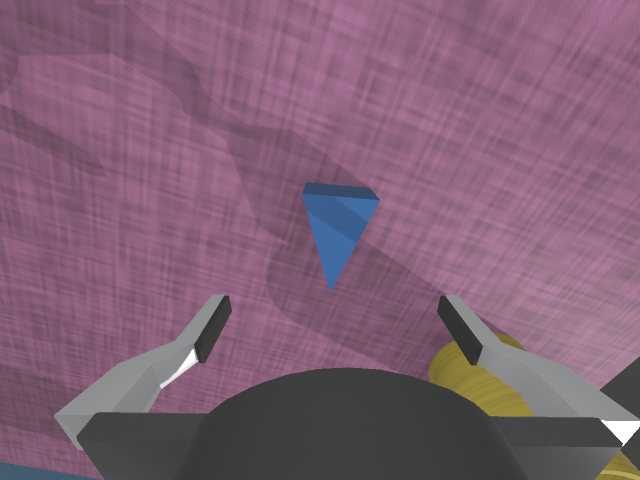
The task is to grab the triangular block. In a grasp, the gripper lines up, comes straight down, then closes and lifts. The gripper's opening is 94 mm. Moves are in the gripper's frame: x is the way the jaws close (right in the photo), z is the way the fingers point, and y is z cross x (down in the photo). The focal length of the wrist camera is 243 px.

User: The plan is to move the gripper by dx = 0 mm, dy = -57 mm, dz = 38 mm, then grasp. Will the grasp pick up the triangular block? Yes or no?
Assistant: No
